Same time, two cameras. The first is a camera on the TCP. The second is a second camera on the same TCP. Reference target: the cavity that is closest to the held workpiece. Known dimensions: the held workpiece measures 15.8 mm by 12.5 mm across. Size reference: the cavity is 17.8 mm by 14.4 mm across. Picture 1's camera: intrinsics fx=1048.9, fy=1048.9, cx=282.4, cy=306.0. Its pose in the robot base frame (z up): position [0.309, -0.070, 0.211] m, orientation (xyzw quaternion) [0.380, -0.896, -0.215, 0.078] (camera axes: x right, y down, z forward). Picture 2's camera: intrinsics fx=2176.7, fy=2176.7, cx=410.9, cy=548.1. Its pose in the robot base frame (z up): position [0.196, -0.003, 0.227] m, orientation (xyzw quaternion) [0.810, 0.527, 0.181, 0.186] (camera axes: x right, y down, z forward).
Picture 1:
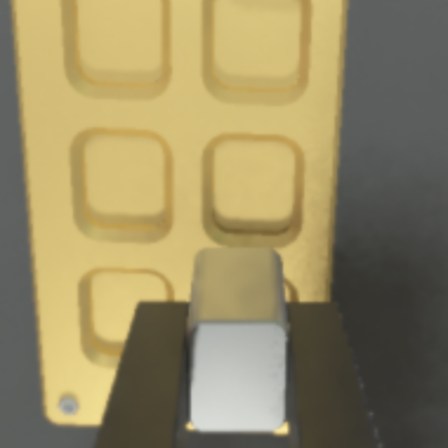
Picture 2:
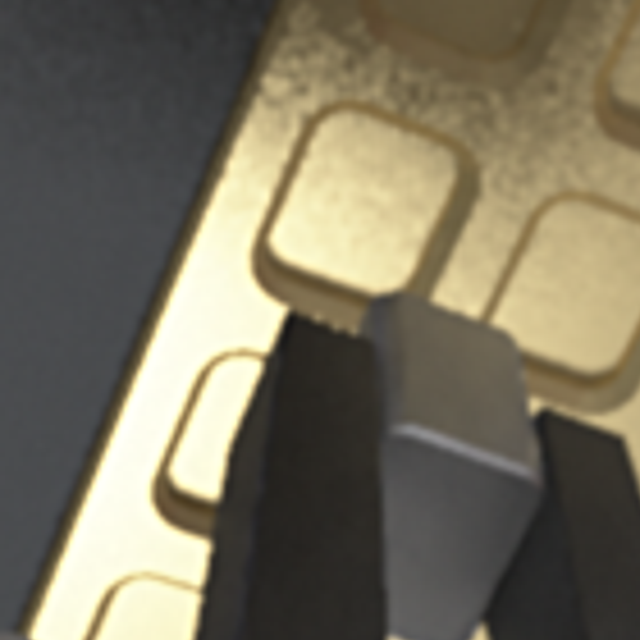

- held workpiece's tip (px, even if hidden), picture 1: [238, 297]
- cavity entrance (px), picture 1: [252, 192]
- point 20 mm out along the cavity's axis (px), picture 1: [246, 235]
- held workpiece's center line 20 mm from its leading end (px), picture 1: [237, 363]
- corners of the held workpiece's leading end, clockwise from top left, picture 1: [196, 248], [279, 249], [277, 343], [198, 343]
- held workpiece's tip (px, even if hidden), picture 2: [413, 394]
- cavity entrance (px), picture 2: [364, 221]
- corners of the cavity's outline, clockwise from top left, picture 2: [330, 108], [473, 164], [397, 329], [257, 277]
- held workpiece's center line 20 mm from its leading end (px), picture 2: [422, 519]
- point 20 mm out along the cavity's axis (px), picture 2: [383, 306]
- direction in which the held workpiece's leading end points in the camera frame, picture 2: [-0.03, -0.49, 0.87]
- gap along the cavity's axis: 40.0 mm
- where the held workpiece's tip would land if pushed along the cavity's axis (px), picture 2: [371, 210]
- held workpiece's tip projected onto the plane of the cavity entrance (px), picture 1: [251, 199]
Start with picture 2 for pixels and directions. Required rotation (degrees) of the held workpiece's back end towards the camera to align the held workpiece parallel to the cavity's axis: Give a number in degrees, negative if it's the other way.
-1
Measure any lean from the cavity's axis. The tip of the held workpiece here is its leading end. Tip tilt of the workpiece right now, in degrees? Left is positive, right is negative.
-4°
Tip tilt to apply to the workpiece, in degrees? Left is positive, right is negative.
+4°
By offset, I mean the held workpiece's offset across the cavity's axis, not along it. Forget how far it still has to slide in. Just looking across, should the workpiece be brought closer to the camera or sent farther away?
farther away
